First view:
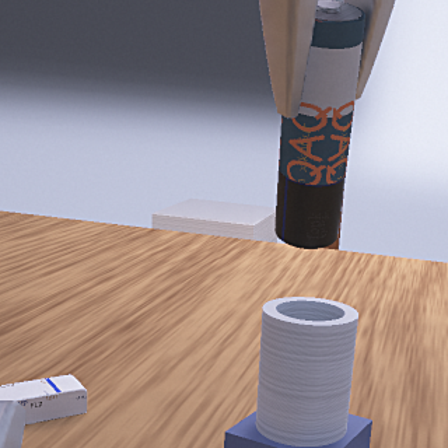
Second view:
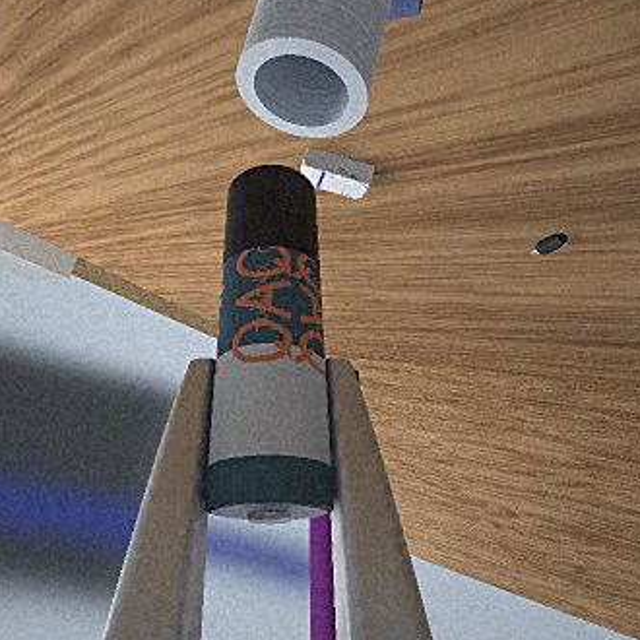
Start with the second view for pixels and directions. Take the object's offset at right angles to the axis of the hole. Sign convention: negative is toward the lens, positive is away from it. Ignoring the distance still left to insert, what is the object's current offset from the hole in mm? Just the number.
5.9

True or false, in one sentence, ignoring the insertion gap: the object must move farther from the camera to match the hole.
False, it must not move farther from the camera.

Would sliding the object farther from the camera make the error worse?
Yes

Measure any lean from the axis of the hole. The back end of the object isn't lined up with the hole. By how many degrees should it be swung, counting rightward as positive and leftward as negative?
-11°

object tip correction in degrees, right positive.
11

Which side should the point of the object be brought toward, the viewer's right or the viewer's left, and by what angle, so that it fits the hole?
The viewer's right, 11°

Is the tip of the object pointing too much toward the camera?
No
